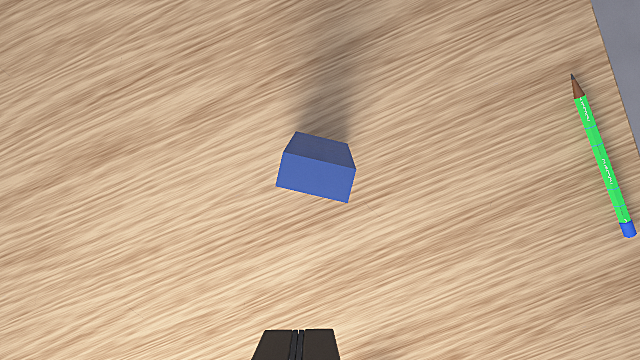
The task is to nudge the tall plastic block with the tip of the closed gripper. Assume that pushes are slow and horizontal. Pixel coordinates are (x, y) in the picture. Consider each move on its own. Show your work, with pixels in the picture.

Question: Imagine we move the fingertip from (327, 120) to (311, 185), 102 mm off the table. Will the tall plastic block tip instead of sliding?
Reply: Center of mass: (317, 161)
The push is 102 mm up, and the edge of the base is 10 mm past the center of mass.
Tipping takes table friction over about 0.1, and most tables have more.
Answer: Yes.

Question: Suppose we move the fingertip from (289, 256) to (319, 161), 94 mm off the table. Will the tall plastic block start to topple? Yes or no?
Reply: Center of mass: (317, 161)
The push is 94 mm up, and the edge of the base is 10 mm past the center of mass.
Tipping takes table friction over about 0.1, and most tables have more.
Answer: Yes
